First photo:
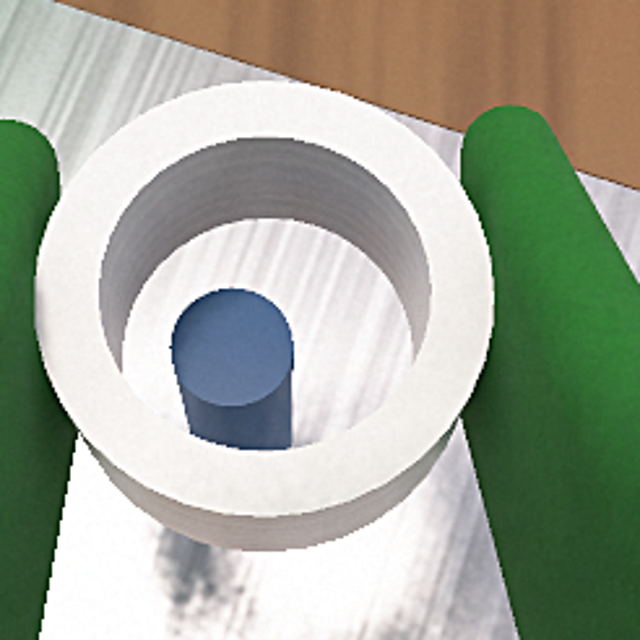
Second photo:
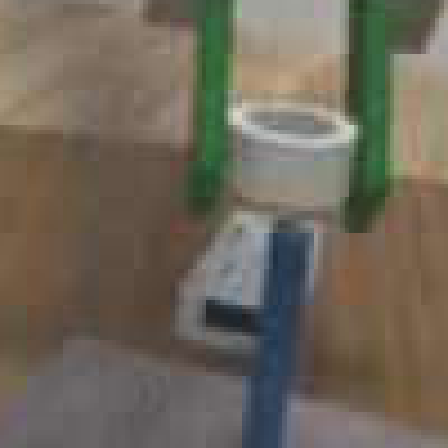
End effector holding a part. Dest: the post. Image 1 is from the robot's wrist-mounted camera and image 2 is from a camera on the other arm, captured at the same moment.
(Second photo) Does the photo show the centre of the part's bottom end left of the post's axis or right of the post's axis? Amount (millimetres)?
Left, 2.8 mm

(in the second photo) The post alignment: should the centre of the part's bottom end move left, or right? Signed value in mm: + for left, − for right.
-2.8

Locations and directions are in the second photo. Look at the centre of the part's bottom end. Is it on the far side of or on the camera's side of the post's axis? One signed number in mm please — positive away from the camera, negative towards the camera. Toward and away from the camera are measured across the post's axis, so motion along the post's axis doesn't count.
2.8

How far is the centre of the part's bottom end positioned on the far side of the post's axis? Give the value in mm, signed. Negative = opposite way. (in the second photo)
2.8
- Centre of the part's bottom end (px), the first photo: (268, 353)
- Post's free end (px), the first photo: (231, 346)
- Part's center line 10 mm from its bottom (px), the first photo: (266, 302)
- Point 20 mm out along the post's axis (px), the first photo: (219, 240)
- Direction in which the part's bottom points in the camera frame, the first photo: [-0.05, 0.30, 0.95]
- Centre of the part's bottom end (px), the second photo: (283, 184)
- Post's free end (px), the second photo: (292, 233)
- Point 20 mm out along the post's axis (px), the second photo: (306, 133)
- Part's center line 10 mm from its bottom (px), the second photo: (290, 134)
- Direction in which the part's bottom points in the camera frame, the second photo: [-0.07, 0.86, 0.51]
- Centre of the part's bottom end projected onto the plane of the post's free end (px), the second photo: (278, 225)
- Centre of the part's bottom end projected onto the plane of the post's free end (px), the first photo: (269, 389)

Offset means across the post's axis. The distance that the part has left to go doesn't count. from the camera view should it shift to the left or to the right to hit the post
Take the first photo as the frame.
to the left
